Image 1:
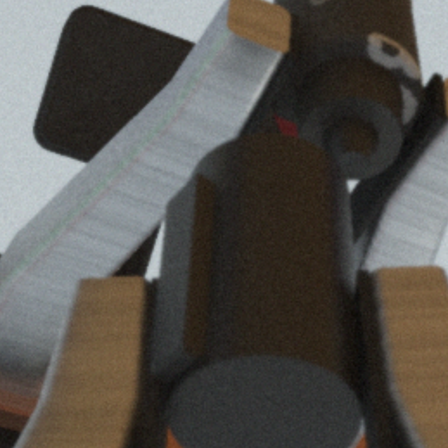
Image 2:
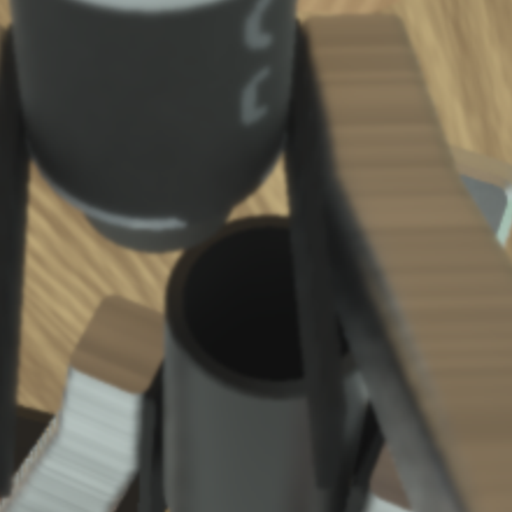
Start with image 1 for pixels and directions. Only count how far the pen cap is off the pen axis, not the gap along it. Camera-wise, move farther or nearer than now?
Farther
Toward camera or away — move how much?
1.8 mm away from the camera.
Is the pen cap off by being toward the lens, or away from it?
Toward the lens, 1.8 mm.
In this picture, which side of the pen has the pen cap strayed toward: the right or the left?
It has strayed toward the left.
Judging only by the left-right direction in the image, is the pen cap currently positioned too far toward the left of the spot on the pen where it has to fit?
Yes
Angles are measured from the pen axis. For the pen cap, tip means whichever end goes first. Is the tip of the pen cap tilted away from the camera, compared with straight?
No
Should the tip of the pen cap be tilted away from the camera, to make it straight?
Yes
